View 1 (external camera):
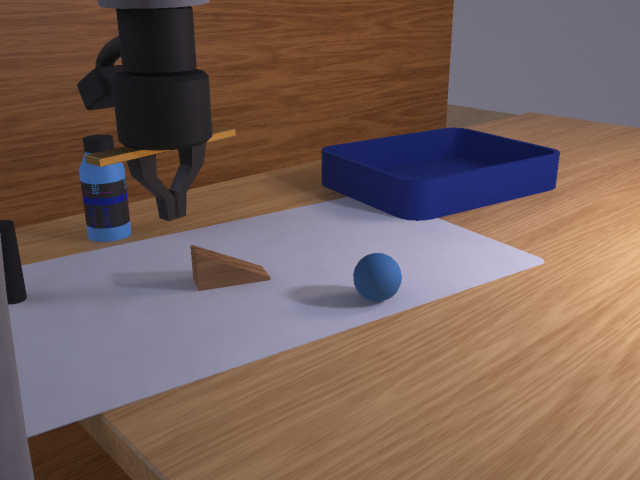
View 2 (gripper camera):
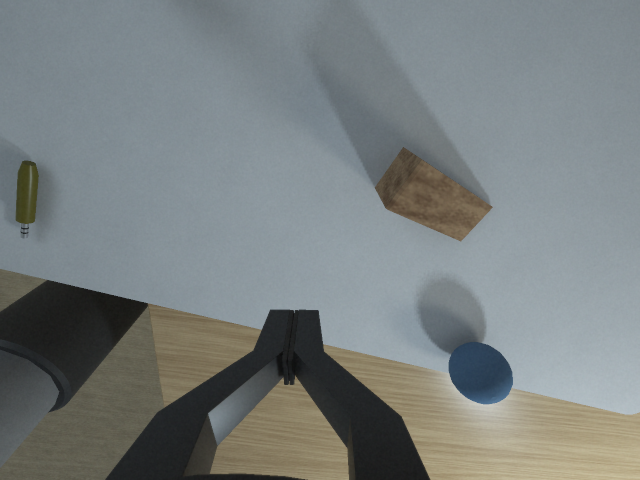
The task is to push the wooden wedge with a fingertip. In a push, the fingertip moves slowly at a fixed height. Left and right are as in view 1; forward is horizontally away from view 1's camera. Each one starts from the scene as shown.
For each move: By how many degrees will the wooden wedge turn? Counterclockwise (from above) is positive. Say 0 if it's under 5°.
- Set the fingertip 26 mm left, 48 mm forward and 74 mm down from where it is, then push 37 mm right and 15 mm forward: 0
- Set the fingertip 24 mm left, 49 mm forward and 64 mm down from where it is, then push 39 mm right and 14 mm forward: 0
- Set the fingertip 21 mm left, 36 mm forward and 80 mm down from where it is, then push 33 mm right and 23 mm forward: 0
